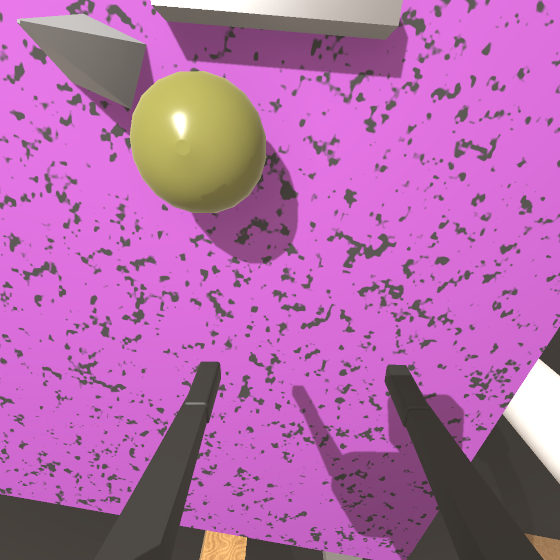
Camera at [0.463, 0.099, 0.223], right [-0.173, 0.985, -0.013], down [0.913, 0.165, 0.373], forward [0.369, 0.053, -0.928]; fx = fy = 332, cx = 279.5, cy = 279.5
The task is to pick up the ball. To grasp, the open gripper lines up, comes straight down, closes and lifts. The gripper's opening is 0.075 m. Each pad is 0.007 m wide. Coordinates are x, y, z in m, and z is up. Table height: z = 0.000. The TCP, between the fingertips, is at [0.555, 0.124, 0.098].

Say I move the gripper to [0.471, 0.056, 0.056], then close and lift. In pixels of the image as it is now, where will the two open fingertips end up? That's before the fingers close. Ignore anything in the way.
[112, 146] and [271, 148]

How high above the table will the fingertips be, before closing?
0.056 m

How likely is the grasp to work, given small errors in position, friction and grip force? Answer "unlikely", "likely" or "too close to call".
unlikely

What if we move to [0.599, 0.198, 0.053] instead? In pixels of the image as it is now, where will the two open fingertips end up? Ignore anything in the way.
[339, 398] and [456, 400]

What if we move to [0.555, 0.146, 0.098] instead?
[267, 377] and [431, 380]

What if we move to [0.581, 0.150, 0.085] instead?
[268, 402] and [411, 404]

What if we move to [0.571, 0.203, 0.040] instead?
[353, 351] and [469, 353]

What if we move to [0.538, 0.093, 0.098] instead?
[152, 328] and [325, 331]

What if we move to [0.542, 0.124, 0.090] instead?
[227, 337] and [387, 339]

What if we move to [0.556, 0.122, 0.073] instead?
[224, 340] and [367, 343]
